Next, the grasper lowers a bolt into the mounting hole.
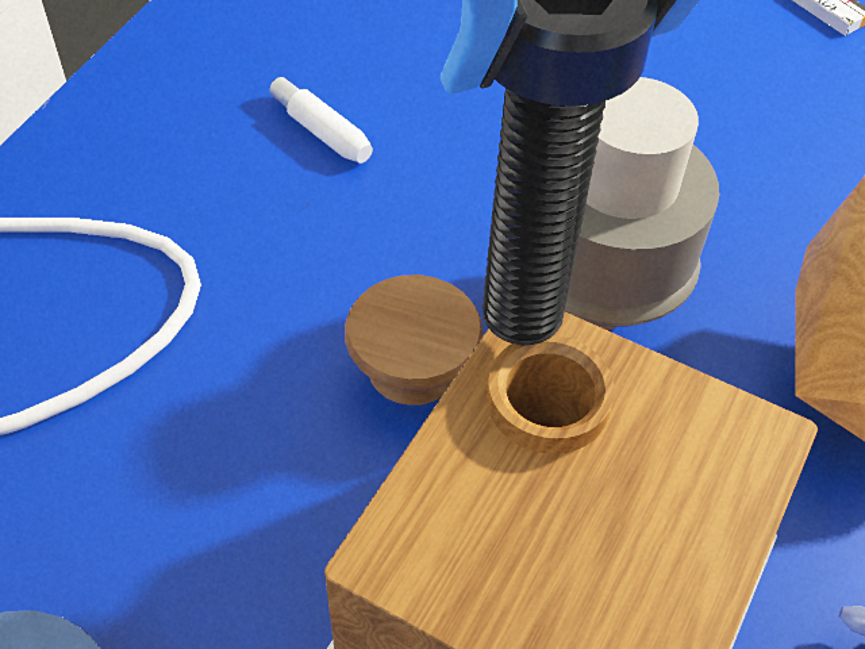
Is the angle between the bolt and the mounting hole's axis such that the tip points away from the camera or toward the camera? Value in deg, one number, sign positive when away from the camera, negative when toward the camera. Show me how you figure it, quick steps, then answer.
If it were straight, the bolt would be seen about 39° from end-on
It's seen about 39° from end-on
Its back end leans 39 - 39 = 0°
So: 0
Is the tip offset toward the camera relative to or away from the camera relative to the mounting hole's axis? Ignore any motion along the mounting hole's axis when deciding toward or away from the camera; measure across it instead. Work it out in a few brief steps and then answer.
Tip at (522, 315), mounting hole at (551, 384)
Gap along the axis ≈ 3.2 mm
Pushed straight in, it lands at (521, 323)
Its miss has a component of 55.2 px away from the camera
Scale that way ≈ 3.32 px/mm
Offset = 55.2 / 3.32 = 16.6 mm
So: Away
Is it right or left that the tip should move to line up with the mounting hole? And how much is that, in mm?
Right, 9.7 mm
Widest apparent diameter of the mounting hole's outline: 91 px
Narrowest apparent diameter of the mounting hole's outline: 73 px
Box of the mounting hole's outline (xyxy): [506, 348, 596, 422]
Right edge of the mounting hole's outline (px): (596, 392)
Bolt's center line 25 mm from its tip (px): (532, 245)
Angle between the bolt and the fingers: 24 degrees
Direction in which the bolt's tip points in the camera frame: [-0.03, 0.62, 0.79]
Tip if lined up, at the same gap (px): (553, 376)
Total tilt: 0 degrees
